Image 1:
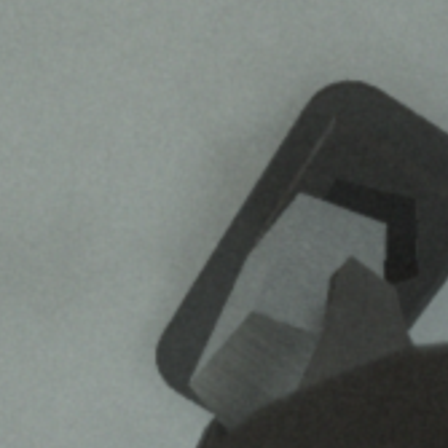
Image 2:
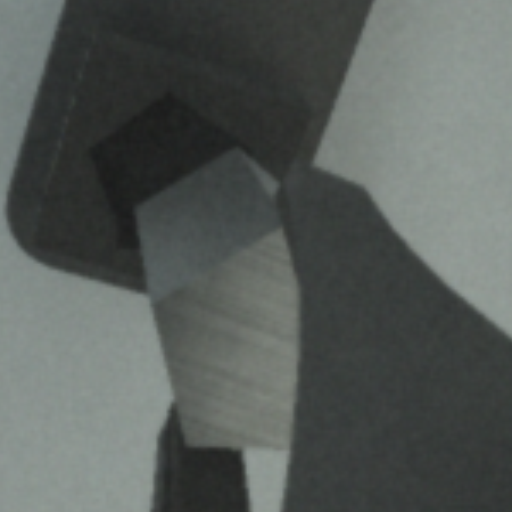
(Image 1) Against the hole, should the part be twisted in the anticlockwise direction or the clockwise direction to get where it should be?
anticlockwise
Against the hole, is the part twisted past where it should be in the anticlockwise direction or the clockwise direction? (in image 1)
clockwise
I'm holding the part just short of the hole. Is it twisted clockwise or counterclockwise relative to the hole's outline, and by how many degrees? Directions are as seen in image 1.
Clockwise, 5 degrees.
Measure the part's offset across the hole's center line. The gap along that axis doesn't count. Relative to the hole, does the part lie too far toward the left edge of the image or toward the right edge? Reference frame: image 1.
It lies too far toward the left edge.
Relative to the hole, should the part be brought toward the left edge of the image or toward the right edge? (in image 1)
It should be brought toward the right edge.
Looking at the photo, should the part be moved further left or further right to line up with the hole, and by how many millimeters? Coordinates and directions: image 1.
Further right, 6.7 mm
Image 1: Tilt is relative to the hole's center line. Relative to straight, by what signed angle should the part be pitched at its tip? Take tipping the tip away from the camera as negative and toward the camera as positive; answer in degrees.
-5°
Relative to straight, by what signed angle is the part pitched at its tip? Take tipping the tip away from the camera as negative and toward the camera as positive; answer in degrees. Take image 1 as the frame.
+5°
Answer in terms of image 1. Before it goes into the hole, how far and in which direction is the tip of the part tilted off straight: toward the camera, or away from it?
5° toward the camera
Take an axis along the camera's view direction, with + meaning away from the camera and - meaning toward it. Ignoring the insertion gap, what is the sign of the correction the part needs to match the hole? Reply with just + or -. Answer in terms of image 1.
+
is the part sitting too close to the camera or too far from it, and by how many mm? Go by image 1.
too close to the camera, 3.1 mm
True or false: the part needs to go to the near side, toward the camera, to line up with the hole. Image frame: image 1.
False
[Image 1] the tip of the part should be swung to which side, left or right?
left
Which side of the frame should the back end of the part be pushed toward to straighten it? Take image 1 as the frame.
Right
